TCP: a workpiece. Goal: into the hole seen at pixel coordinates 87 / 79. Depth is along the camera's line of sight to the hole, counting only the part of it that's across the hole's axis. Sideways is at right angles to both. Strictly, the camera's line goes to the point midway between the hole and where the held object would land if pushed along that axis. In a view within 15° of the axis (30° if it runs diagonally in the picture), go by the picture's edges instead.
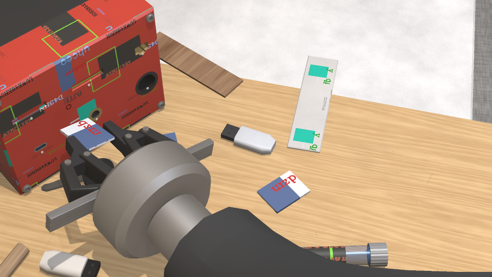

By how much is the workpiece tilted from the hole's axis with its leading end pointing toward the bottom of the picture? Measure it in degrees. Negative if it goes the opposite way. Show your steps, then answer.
Leading end at (74, 124)
30 mm back along its center line: (99, 143)
If it were straight, that would be at (98, 148)
The difference has a component of 5.1 px toward the top of the picture
At about 1.44 px/mm, that's 5.1 / 1.44 = 3.5 mm
Its tail end leans asin(3.5 / 30) = 7° that way, so its leading end points toward the bottom of the picture
Final answer: 7
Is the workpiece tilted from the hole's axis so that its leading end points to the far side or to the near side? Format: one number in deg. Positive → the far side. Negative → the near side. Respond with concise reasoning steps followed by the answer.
If it were straight, the workpiece would be seen about 52° from end-on
It's seen about 46° from end-on
Its tail end leans 52 - 46 = 6° to the near side, so its leading end points to the far side
Final answer: 6
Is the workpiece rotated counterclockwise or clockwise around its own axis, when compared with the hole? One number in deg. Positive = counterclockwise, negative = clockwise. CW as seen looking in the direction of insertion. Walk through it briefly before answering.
Across its leading end, its midline runs from (60, 130) to (87, 118)
Matched to the hole, that would run from (60, 133) to (87, 115)
So it's rolled about 13° clockwise
Final answer: -13
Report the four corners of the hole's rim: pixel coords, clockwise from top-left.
(71, 86), (102, 68), (103, 72), (72, 90)
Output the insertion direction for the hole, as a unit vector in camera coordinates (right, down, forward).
[-0.66, -0.57, 0.48]
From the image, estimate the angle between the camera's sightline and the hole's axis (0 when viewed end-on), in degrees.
50°
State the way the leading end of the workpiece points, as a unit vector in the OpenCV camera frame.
[-0.71, -0.44, 0.55]
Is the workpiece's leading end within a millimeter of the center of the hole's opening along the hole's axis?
no
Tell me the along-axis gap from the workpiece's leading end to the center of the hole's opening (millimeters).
7.5 mm
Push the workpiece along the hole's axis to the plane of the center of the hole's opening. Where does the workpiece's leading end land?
(68, 118)
